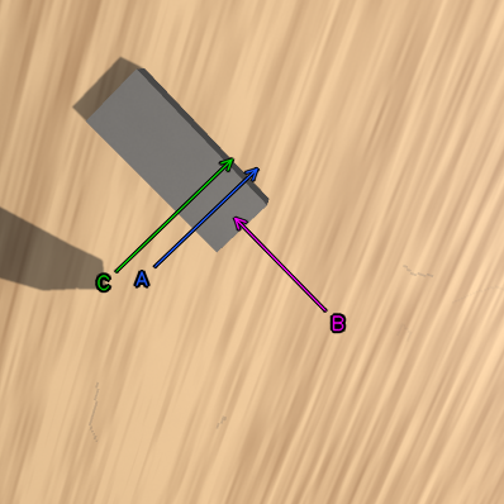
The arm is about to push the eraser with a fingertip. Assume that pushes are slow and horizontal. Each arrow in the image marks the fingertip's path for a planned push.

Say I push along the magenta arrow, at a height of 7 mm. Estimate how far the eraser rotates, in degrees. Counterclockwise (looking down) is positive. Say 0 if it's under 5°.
0
